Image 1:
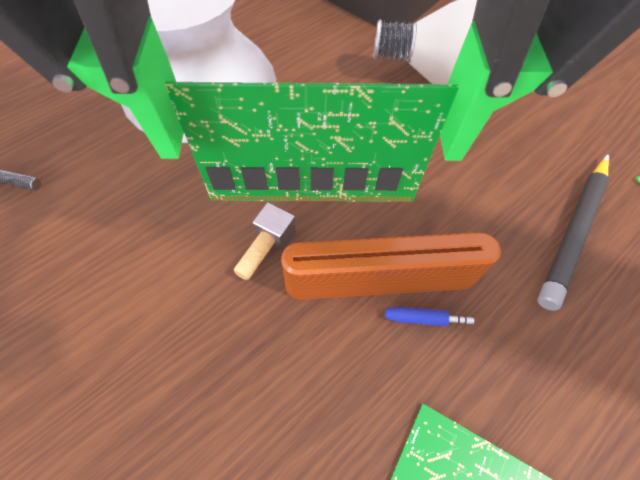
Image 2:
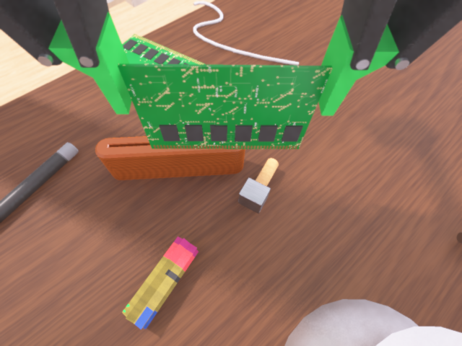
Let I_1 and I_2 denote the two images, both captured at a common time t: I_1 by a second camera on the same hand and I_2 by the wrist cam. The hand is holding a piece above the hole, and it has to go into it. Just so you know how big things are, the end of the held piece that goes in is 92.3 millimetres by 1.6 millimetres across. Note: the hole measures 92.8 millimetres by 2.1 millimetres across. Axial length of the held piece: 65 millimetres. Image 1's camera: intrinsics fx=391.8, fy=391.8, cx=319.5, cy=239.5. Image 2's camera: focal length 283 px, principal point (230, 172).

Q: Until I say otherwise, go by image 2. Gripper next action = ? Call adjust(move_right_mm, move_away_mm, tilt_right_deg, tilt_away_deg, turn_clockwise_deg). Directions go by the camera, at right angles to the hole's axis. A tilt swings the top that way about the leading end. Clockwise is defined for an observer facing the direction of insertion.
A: adjust(-33.5, 23.6, 0, 0, -4)
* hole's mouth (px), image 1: (388, 253)
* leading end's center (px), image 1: (312, 199)
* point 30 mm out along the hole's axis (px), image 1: (401, 221)
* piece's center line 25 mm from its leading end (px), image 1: (312, 164)
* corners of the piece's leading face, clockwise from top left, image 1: (216, 198), (407, 198), (407, 201), (216, 200)
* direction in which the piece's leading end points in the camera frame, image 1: [-0.02, 0.47, 0.88]
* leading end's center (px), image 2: (225, 148)
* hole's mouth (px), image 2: (174, 142)
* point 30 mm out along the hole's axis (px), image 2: (166, 115)
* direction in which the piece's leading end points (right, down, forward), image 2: [-0.02, 0.47, 0.88]
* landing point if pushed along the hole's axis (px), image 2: (225, 163)
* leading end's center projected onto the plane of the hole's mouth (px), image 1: (312, 221)
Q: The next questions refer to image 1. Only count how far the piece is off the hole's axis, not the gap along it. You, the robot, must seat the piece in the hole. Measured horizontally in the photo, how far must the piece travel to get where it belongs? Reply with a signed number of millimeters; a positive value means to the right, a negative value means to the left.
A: +39.7 mm
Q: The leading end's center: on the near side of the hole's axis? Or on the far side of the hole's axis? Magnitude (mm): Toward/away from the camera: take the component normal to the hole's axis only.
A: far side, 10.0 mm
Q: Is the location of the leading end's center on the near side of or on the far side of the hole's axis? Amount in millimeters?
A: far side, 10.0 mm
